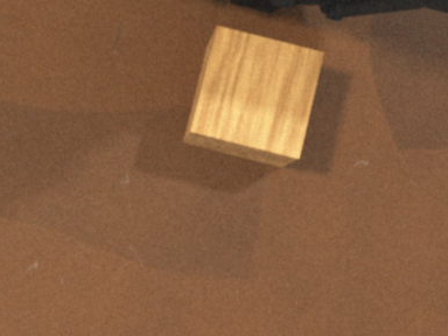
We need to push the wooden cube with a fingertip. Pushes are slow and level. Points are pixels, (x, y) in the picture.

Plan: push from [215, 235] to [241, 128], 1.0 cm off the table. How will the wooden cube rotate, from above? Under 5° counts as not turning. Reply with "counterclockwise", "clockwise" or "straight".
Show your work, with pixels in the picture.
In the picture, it goes mostly up.
The center of mass is at [250, 99].
The push's line passes through the center of mass.
Pushing up, through the center of mass, slides it with almost no turn.
Answer: straight
